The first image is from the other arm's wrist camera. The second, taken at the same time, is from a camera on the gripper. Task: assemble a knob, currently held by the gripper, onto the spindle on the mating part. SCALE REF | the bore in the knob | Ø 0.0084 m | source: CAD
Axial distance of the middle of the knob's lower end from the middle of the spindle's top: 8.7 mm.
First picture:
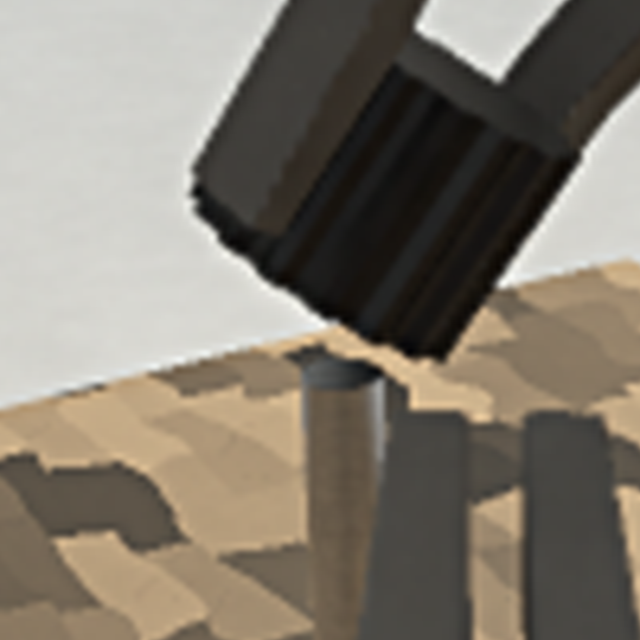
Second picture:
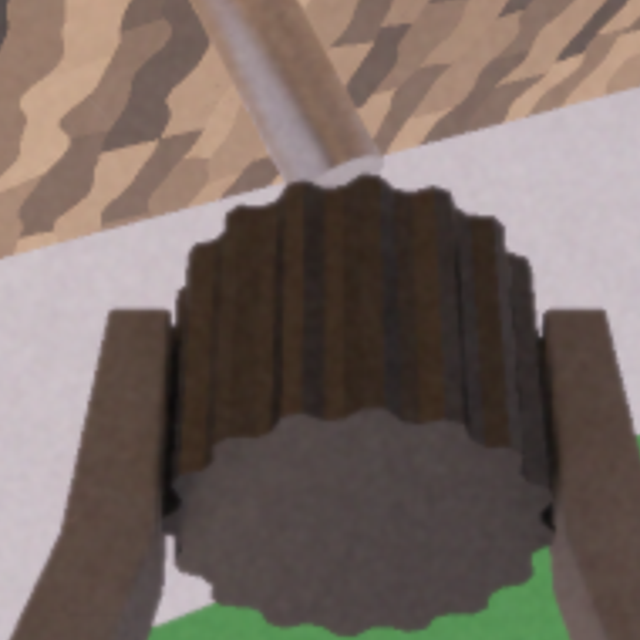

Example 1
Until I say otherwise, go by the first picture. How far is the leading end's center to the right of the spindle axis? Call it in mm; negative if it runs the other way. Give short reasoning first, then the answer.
Leading end at (320, 272), spindle at (341, 373)
Gap along the axis ≈ 8.7 mm
Pushed straight on, it lands at (324, 355)
Its miss has a component of 16.4 px to the left
Scale that way ≈ 10.29 px/mm
Offset = 16.4 / 10.29 = 1.6 mm
Answer: -1.6
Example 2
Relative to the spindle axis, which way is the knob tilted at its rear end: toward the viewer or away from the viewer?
away
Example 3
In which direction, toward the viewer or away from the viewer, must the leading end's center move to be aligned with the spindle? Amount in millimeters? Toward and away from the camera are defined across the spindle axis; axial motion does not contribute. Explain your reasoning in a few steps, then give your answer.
The first picture: leading end at (320, 272), spindle at (341, 373)
The second picture: leading end at (356, 303), spindle at (340, 183)
Let g be the gap along the axis, d the offset away from the first picture's camera, and s the offset to the right in the first picture
s ≈ -1.6 mm
In the first picture it looks 9.9 mm out along the axis: 0.92 g + 0.39 d = 9.9
In the second picture it looks -3.5 mm across the axis (right is positive): -0.88 d - 0.48 s = -3.5
Solving: g = 8.7 mm, d = 4.8 mm
Answer: 4.8 mm toward
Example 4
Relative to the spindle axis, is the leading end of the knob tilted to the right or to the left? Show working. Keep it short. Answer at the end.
Leading end at (320, 272)
20 mm back along its center line: (433, 102)
If it were straight, that would be at (311, 74)
The difference has a component of 120.9 px to the right
At about 10.62 px/mm, that's 120.9 / 10.62 = 11.4 mm
Its rear end leans asin(11.4 / 20) = 35° that way, so its leading end points to the left
Answer: left
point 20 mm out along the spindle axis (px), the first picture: (333, 176)
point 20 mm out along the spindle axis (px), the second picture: (450, 394)
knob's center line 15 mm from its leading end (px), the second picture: (357, 446)
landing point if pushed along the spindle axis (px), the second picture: (310, 215)
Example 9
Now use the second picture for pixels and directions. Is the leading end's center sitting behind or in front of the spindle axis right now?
behind
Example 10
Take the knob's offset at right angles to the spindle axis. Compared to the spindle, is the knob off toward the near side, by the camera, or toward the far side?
Toward the far side, 3.7 mm.
